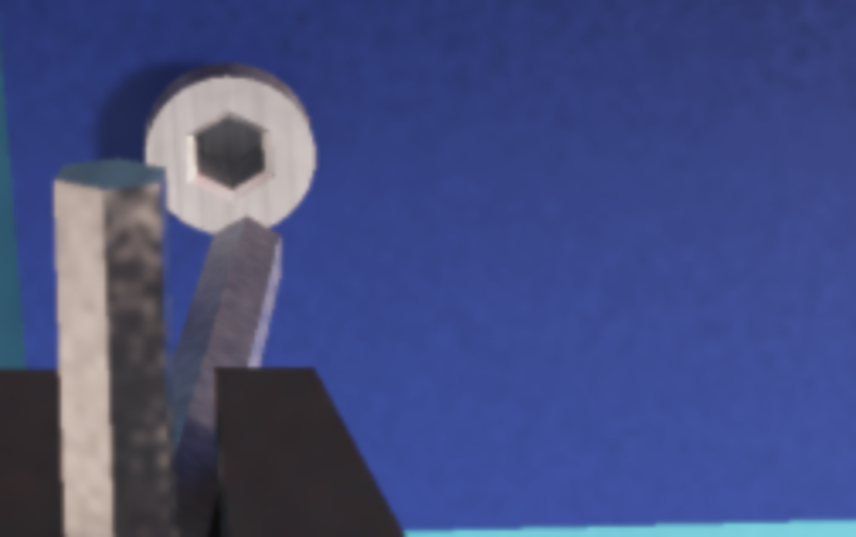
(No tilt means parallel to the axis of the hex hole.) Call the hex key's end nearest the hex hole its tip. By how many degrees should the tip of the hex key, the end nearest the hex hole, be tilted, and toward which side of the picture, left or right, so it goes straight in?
7° to the left
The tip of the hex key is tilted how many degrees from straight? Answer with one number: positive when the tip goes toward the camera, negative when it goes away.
-8°
